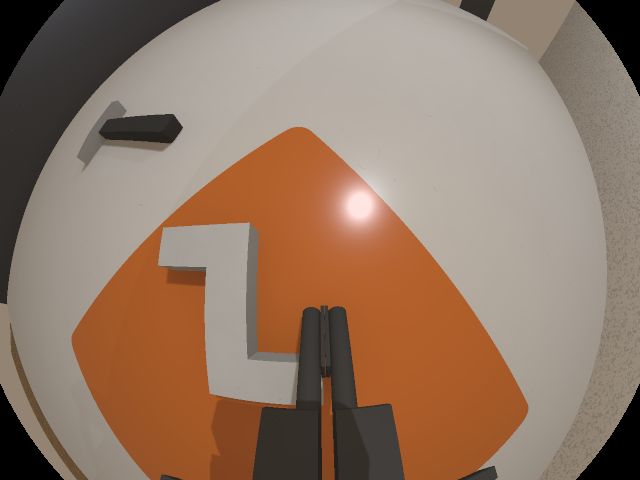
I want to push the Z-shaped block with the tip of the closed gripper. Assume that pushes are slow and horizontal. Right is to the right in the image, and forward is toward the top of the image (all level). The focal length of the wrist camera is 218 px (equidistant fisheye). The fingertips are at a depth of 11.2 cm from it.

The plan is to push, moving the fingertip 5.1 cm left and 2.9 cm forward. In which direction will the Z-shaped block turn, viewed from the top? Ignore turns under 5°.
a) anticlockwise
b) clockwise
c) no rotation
a

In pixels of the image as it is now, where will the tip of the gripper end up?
(237, 258)

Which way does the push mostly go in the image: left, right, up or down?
left
